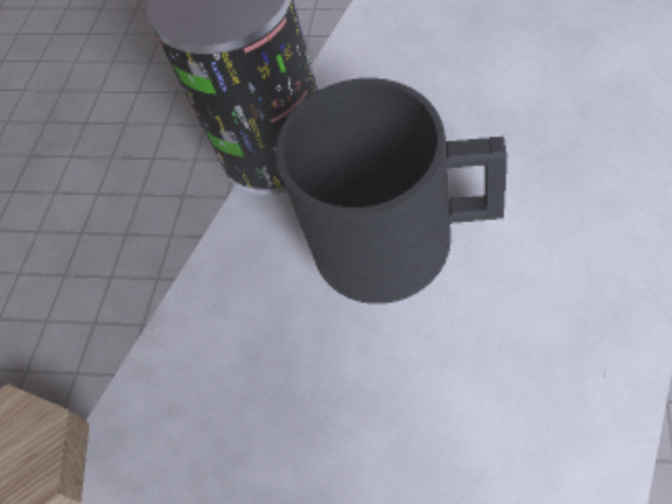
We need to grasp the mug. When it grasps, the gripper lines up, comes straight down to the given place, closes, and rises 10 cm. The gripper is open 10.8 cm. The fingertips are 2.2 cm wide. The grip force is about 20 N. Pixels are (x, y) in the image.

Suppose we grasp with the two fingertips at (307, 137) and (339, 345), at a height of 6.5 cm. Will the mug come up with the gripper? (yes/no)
no
